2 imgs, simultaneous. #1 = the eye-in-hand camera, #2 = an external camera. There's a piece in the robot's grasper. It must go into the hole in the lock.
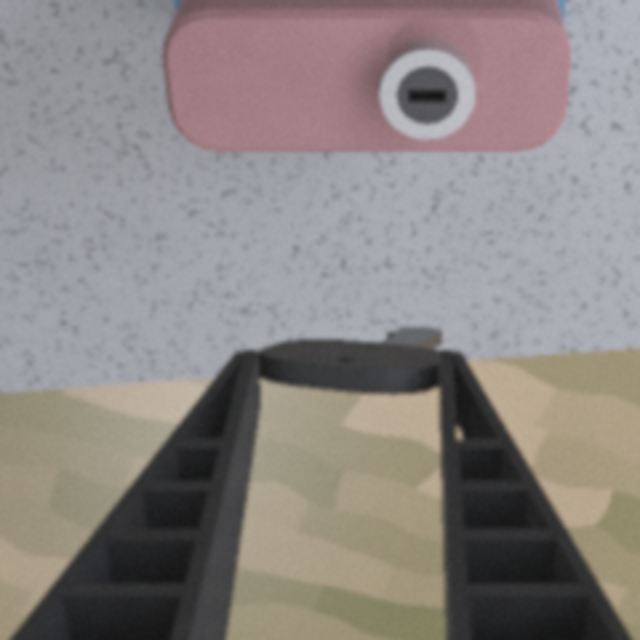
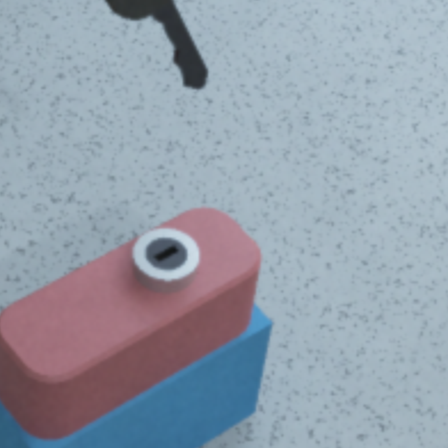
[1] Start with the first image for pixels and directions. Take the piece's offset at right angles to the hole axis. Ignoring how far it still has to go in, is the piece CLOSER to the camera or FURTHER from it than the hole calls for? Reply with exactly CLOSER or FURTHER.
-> FURTHER
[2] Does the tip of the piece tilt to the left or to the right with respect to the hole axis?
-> right
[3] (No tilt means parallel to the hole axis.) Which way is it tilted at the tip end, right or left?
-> right
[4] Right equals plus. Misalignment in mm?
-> -2 mm
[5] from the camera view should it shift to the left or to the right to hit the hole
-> to the right
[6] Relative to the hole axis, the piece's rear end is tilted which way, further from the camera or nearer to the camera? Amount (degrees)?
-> nearer, 28°
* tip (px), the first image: [424, 333]
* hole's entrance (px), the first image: [427, 95]
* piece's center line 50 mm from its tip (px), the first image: [330, 375]
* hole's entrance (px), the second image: [166, 253]
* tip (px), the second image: [200, 86]
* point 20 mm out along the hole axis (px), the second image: [170, 212]
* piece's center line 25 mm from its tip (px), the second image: [162, 12]
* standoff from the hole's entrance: 81 mm
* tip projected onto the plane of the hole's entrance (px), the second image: [178, 272]
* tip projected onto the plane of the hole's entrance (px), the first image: [420, 130]
